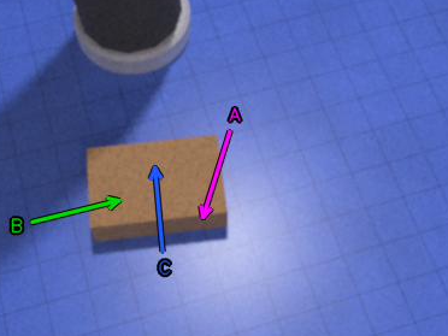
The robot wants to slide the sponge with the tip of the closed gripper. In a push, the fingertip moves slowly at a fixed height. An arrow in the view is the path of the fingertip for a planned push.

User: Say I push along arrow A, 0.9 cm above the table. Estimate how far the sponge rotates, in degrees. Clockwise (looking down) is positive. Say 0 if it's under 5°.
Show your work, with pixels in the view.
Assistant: The push goes from [229, 131] to [202, 217].
In the view, it goes mostly down.
The center of mass is at [156, 187].
The push's line passes right of the center of mass.
Pushing down, right of the center of mass, turns it clockwise.
Answer: 42
